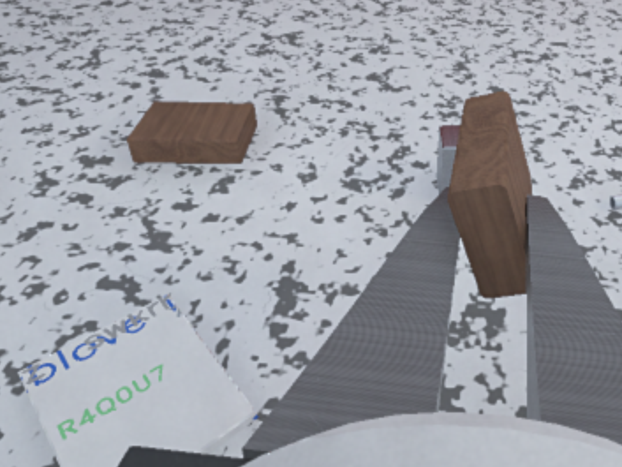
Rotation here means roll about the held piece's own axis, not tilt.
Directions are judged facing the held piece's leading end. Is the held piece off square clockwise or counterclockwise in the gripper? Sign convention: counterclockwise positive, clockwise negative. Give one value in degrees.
-19
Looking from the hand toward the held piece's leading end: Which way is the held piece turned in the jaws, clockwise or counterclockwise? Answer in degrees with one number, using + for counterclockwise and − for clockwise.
19
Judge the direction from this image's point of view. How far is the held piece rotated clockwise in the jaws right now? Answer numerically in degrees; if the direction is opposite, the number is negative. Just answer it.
-19
